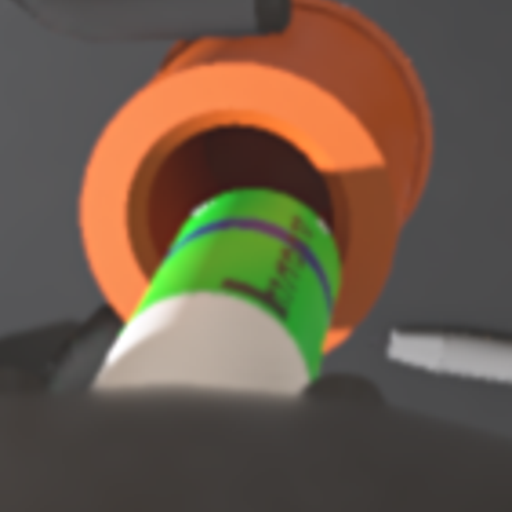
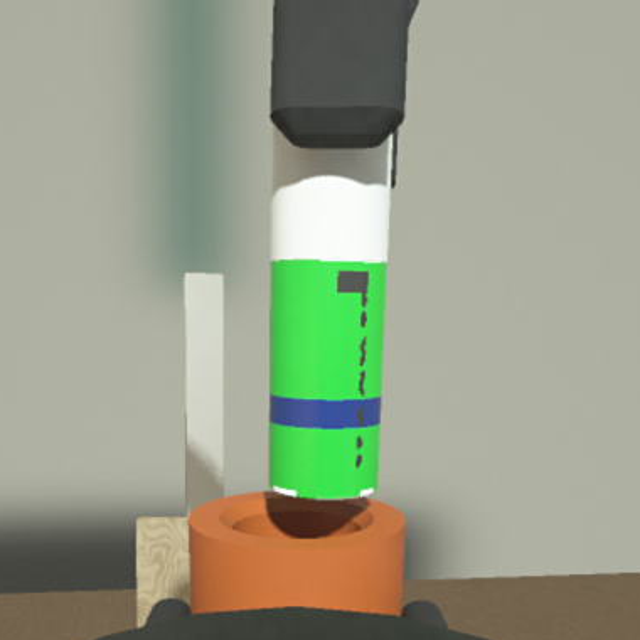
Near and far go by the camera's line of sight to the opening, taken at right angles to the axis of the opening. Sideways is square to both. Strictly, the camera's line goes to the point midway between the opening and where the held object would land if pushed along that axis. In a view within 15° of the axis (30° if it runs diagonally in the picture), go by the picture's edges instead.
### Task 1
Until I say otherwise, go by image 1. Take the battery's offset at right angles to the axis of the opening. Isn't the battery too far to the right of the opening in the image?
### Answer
Yes
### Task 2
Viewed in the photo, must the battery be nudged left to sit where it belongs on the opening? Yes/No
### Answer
Yes
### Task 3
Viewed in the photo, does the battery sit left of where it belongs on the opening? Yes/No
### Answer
No
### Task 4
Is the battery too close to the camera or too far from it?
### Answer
Too far
